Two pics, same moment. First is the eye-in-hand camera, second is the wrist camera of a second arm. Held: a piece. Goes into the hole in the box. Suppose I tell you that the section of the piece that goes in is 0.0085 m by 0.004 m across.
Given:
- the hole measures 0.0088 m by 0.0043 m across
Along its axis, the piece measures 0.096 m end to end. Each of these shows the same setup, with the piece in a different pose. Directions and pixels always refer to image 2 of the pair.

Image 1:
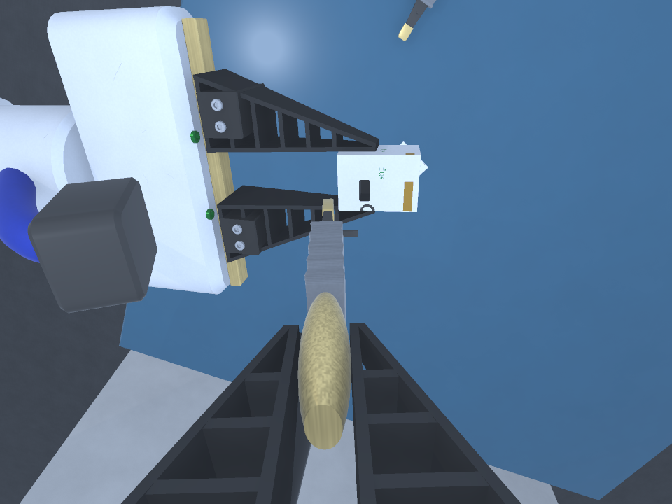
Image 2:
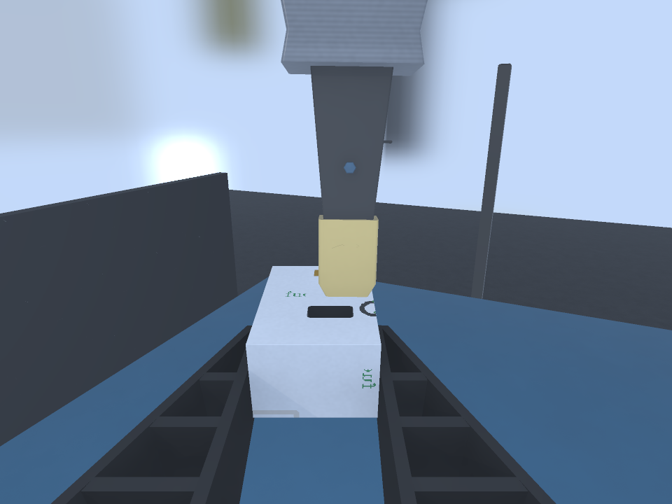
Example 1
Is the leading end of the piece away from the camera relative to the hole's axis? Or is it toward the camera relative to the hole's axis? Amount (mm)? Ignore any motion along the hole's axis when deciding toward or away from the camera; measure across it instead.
12.8 mm toward

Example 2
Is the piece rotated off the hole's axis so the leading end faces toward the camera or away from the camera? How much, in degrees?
8 deg toward

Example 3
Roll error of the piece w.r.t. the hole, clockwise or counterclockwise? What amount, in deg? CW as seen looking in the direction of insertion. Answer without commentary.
0 deg

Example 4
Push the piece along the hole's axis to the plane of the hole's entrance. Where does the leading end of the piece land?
(345, 353)

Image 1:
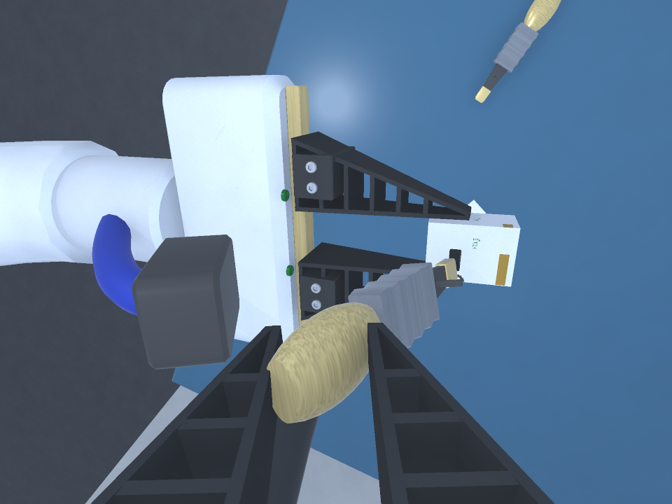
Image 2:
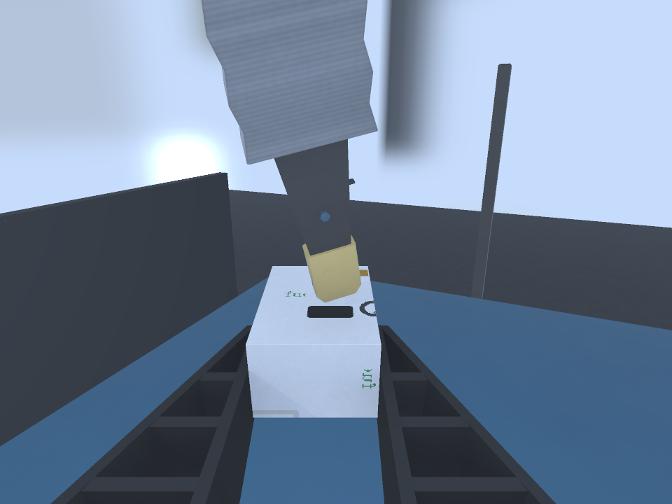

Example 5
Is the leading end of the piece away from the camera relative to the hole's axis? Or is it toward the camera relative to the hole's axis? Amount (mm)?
0.6 mm toward

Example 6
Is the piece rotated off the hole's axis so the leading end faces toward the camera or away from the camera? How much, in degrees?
18 deg away

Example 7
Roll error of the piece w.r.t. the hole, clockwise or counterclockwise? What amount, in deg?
15 deg counterclockwise

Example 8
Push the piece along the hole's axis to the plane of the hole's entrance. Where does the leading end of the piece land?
(338, 313)

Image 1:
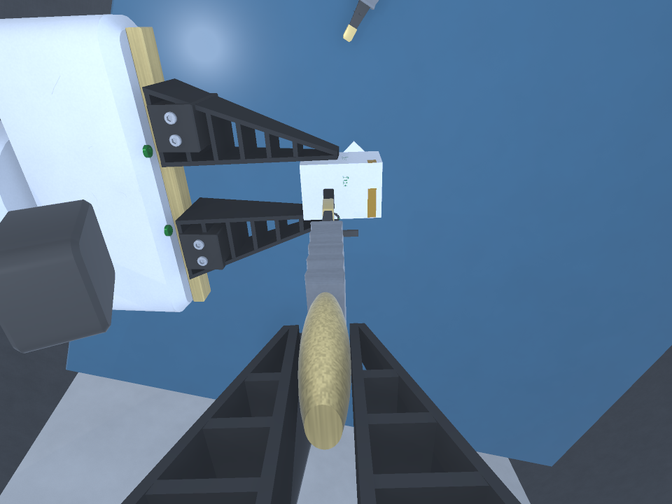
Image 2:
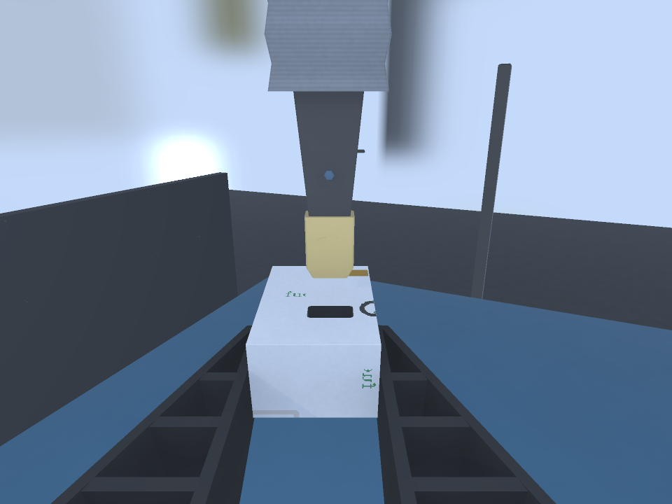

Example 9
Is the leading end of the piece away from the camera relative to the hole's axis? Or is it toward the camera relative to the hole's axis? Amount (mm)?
0.0 mm

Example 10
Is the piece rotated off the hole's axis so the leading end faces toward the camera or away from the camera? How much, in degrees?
0 deg

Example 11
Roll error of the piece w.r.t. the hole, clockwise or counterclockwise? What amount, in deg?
0 deg

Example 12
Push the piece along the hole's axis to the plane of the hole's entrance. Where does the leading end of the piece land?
(330, 311)

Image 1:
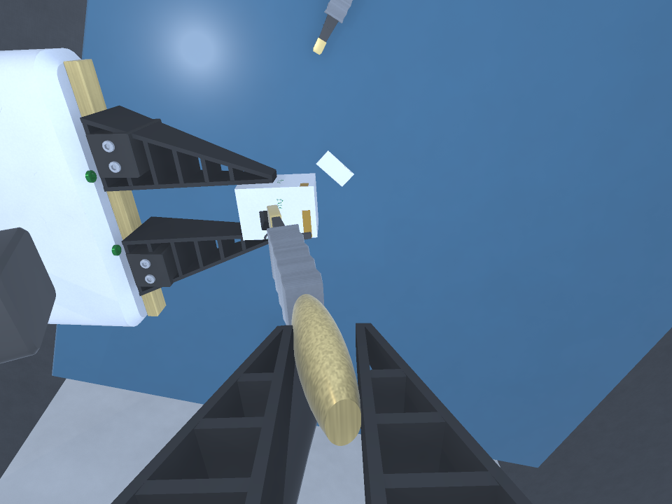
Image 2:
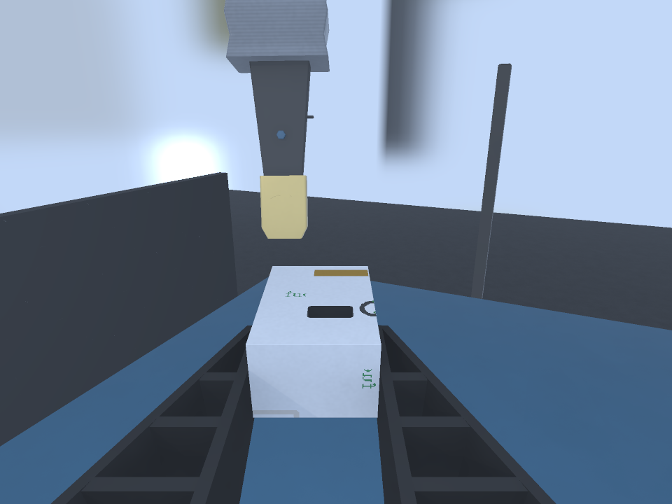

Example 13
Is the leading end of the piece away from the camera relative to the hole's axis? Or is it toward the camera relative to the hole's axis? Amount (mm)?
6.2 mm away

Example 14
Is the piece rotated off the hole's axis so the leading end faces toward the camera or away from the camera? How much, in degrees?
15 deg toward

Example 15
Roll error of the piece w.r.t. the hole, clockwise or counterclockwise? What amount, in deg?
0 deg

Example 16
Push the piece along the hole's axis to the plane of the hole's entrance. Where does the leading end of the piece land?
(288, 297)

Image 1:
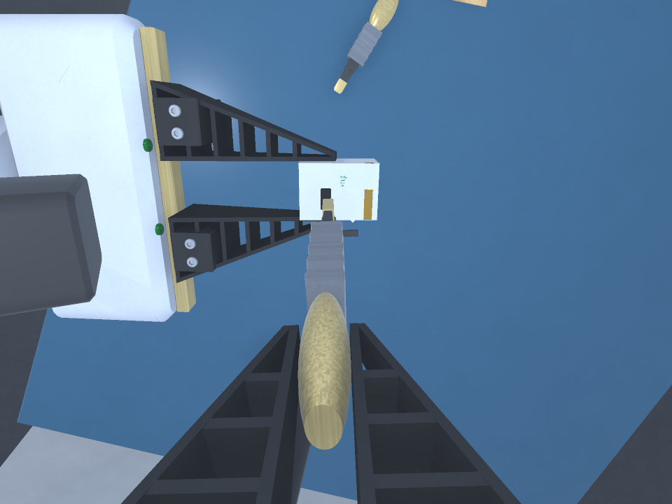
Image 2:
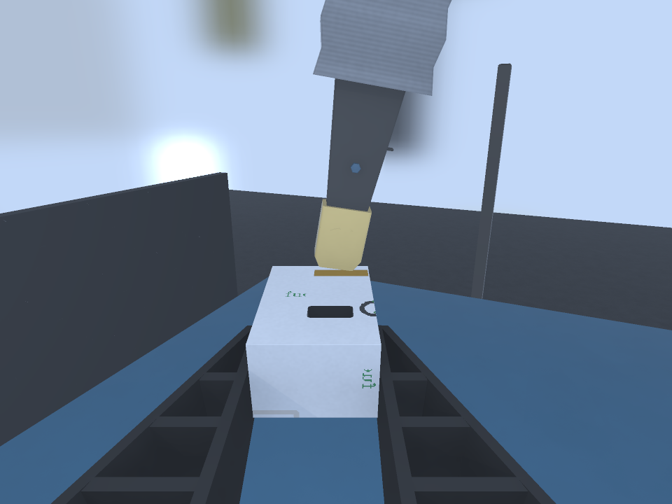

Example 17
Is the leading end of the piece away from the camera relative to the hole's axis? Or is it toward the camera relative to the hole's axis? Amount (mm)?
0.9 mm away

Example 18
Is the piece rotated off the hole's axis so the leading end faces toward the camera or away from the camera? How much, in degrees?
2 deg away

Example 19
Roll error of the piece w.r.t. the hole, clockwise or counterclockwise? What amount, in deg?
3 deg counterclockwise

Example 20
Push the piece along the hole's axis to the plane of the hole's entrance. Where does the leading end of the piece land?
(335, 309)

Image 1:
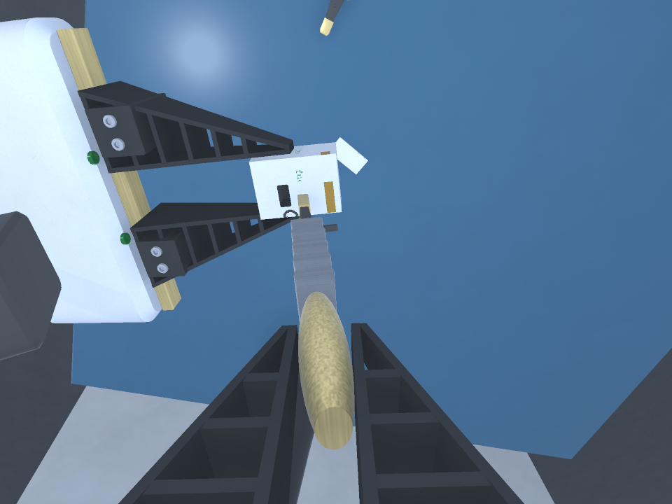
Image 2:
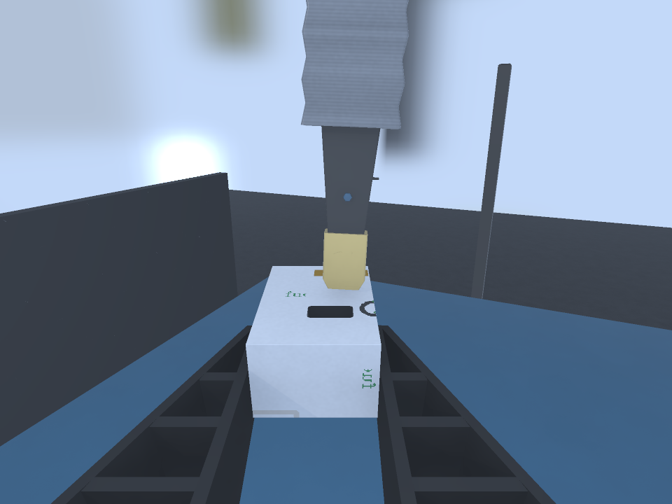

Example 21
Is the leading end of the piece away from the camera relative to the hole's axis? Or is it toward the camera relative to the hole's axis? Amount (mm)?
7.0 mm away

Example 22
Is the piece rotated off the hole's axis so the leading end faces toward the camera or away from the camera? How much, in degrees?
7 deg toward

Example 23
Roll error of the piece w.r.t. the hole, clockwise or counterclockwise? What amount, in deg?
3 deg clockwise

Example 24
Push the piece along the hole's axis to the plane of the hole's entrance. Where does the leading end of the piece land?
(343, 294)
